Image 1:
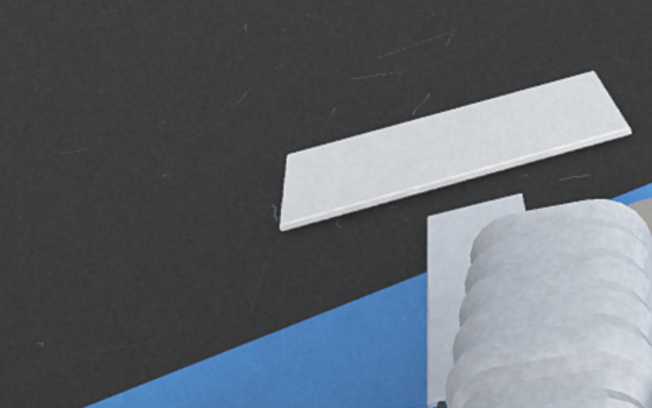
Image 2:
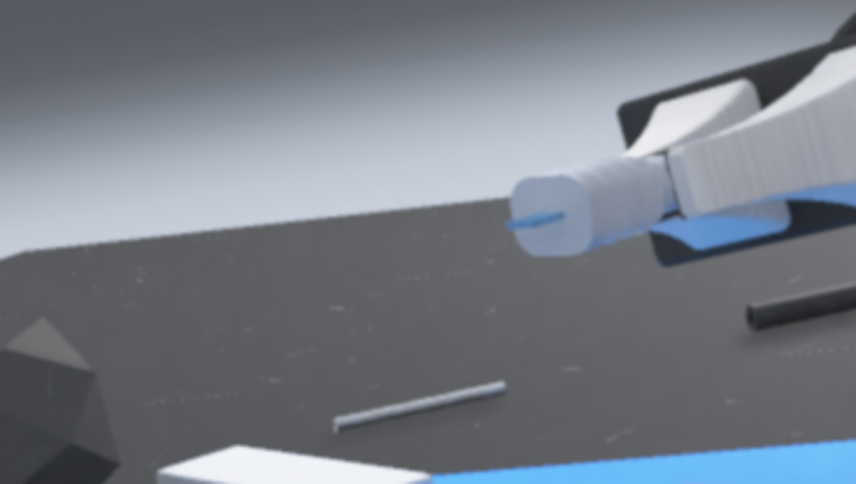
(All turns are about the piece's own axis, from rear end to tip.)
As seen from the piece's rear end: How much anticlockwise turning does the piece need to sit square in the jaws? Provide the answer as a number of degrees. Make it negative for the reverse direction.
-9
